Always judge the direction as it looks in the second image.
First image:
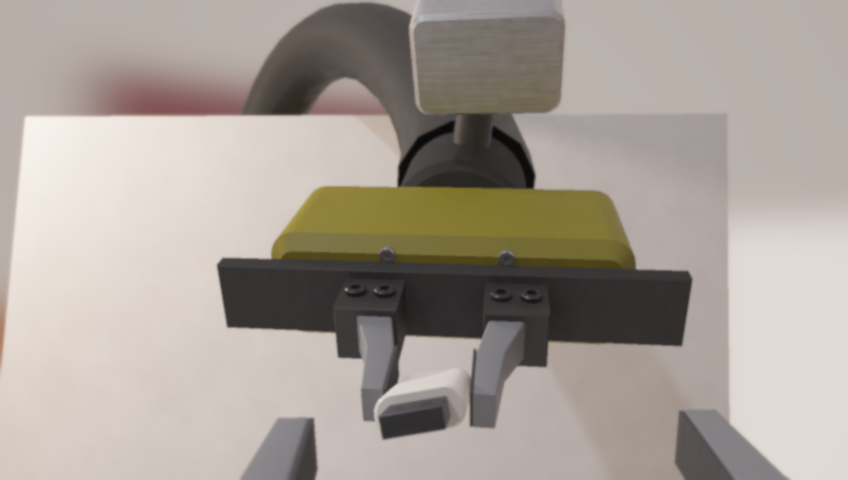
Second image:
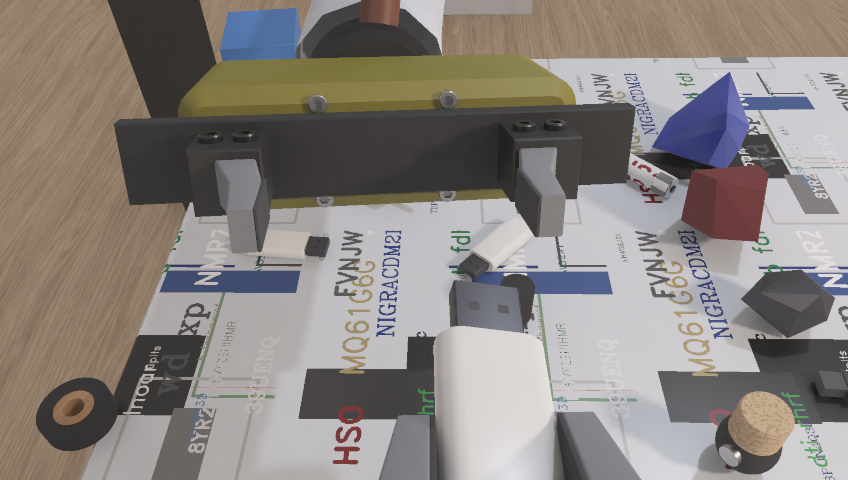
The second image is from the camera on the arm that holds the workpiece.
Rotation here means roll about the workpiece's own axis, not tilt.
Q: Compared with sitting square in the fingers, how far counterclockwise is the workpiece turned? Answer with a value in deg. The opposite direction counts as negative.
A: -12.5
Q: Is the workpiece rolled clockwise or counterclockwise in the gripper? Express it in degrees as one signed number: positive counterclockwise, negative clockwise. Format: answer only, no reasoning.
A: -12.5
